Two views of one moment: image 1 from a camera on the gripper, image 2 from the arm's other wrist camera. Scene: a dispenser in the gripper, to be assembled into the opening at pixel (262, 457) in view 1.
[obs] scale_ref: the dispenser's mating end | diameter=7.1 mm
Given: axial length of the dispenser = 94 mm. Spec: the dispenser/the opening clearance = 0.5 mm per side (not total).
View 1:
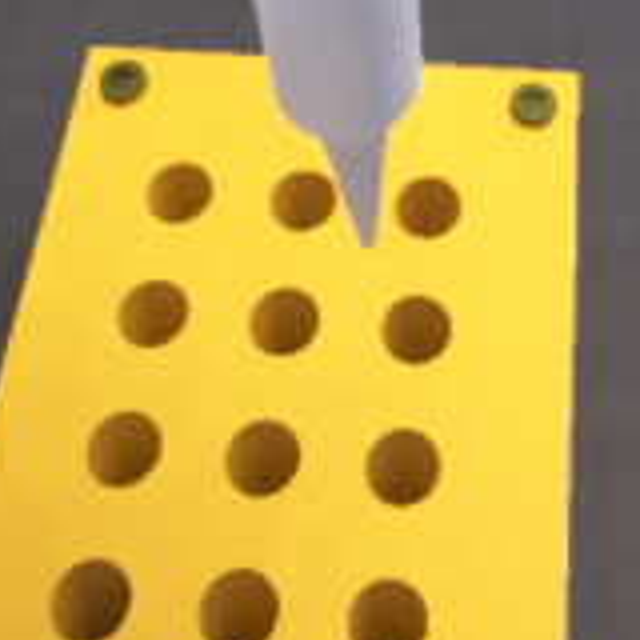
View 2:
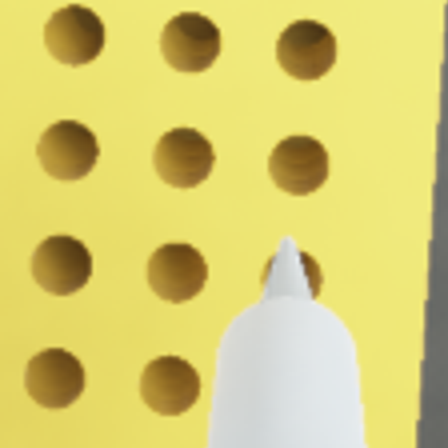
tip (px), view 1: (368, 241)
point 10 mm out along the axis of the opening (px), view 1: (253, 418)
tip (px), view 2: (287, 243)
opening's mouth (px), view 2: (183, 157)
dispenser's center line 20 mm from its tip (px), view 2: (286, 320)
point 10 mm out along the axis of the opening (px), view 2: (178, 176)
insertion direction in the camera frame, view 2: [0.00, -0.04, 1.00]
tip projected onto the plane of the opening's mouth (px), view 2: (286, 146)
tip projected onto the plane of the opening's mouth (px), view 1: (388, 442)
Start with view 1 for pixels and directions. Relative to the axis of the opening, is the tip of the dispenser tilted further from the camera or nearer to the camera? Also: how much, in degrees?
3° further
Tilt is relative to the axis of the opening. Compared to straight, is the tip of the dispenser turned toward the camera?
No
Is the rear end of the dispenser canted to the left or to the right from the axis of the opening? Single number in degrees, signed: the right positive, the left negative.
-1
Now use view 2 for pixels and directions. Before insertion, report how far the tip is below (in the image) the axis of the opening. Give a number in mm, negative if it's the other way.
-2
